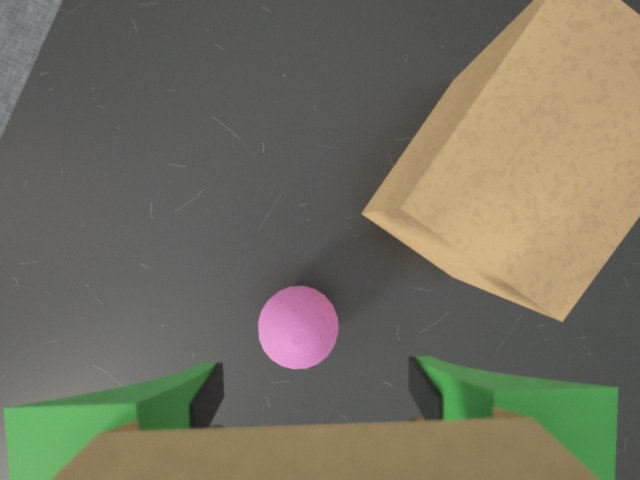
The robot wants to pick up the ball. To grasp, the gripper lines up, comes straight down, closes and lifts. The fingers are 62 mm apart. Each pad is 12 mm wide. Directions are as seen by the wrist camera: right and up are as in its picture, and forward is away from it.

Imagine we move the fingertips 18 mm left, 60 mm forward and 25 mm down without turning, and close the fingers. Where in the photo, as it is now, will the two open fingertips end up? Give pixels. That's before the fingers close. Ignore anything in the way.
(223, 376) and (342, 372)

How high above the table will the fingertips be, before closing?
30 mm

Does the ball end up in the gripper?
No.

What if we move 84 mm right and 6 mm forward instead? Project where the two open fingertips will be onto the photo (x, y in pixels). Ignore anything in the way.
(467, 371) and (638, 366)

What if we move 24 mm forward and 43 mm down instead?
(241, 459) and (392, 453)

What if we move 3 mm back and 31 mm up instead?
(221, 289) and (410, 284)

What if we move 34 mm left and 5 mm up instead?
(123, 363) and (308, 357)

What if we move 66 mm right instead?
(421, 379) and (602, 373)

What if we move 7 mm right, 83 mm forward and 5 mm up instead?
(277, 309) and (381, 306)

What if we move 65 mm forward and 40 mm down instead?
(260, 401) and (375, 397)

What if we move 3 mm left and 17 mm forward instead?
(230, 359) and (389, 354)
